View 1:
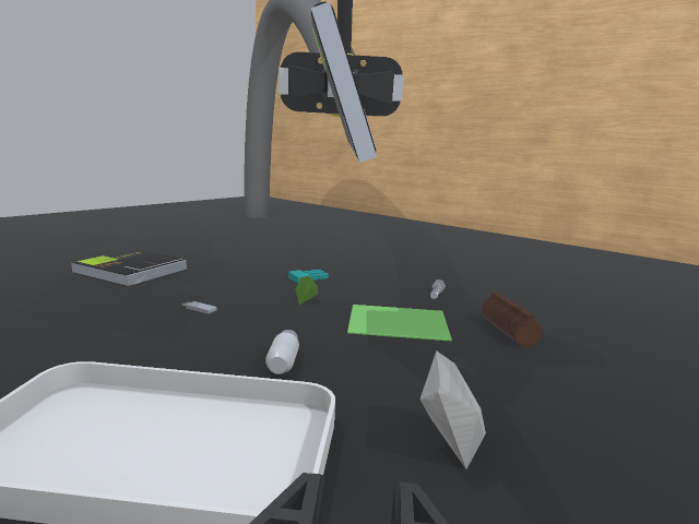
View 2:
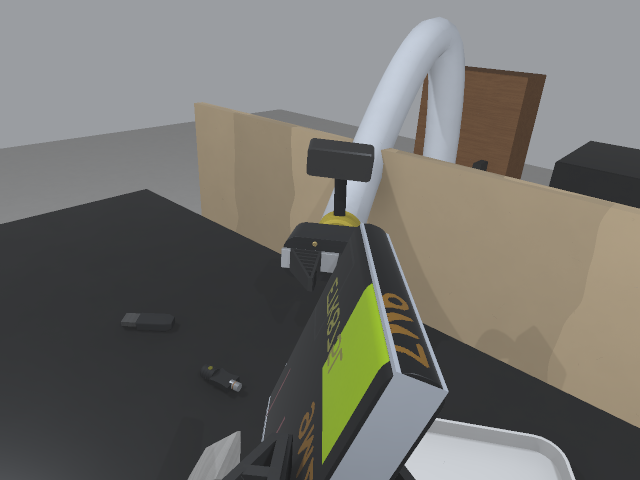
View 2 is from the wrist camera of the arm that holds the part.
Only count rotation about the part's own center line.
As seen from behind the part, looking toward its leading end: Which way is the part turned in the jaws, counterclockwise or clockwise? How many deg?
21° clockwise
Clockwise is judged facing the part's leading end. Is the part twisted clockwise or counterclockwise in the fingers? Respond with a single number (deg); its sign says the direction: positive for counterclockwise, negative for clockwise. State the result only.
21
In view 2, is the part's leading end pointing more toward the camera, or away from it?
away
